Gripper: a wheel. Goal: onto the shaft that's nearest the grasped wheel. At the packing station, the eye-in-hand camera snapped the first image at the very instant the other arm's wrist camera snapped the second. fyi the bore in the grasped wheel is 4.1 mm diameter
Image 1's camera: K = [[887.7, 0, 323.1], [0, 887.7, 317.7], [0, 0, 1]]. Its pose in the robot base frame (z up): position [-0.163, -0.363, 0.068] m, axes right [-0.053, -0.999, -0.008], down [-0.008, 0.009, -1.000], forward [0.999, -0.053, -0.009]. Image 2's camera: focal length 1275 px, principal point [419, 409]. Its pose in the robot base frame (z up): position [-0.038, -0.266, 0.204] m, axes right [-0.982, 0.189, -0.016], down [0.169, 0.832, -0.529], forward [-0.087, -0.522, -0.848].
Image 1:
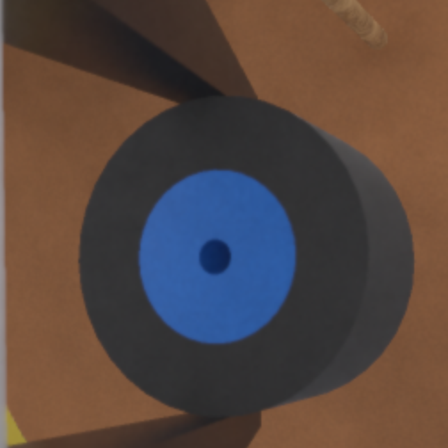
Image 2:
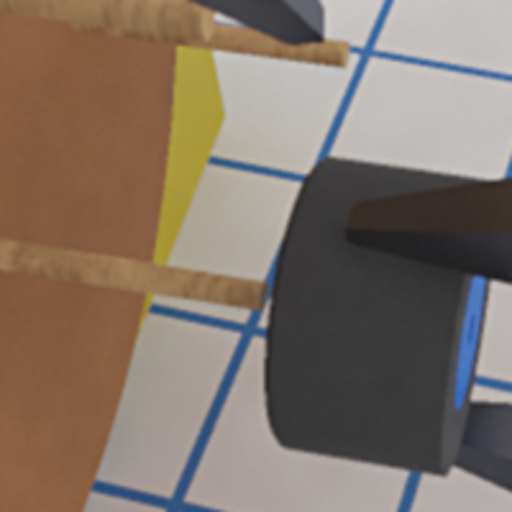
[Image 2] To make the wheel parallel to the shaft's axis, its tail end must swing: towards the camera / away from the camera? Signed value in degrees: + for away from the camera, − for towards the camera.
0
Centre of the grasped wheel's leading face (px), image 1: [284, 265]
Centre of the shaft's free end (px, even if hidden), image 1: [299, 266]
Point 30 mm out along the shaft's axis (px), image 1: [201, 255]
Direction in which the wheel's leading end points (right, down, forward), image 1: [0.34, -0.01, 0.94]
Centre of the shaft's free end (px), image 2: [263, 296]
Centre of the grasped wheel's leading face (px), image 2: [305, 303]
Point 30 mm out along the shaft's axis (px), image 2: [497, 334]
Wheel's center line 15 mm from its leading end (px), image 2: [421, 322]
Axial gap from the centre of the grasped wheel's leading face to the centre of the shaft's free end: 5 mm
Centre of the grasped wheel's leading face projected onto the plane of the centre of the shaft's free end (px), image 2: [263, 296]
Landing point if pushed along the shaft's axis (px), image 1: [299, 266]
